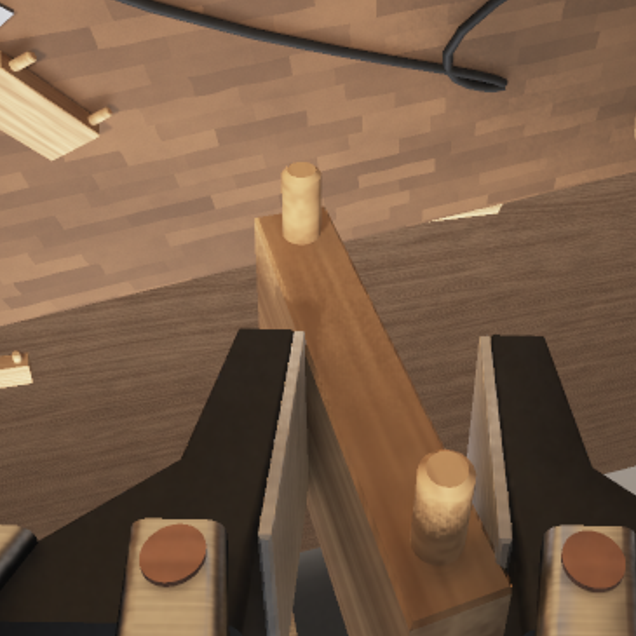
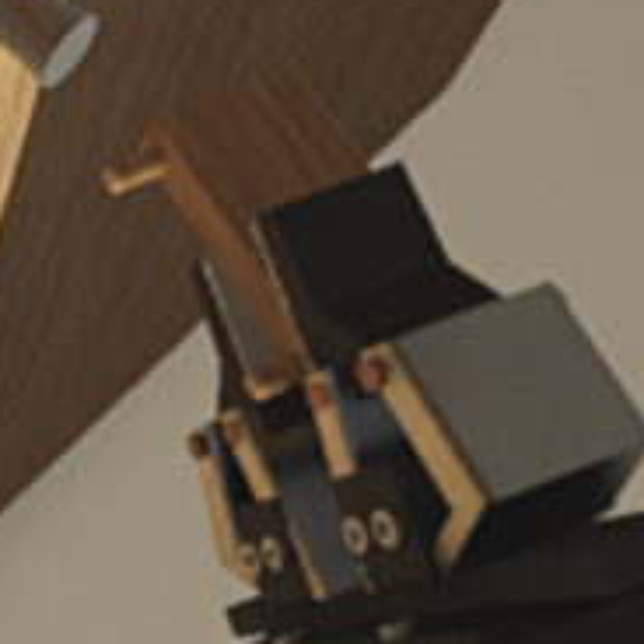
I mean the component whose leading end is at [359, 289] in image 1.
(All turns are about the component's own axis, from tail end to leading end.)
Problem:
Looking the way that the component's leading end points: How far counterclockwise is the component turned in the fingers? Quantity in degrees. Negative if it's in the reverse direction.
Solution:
-21
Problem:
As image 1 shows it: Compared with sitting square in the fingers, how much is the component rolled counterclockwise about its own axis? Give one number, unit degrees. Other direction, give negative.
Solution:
21
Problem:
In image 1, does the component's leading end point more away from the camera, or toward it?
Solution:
Toward
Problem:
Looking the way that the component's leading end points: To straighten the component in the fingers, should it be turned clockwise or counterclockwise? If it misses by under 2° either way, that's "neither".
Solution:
Counterclockwise
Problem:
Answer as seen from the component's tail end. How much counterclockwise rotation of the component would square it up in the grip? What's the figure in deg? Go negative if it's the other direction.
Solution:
21
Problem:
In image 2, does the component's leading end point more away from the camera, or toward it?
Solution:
Toward
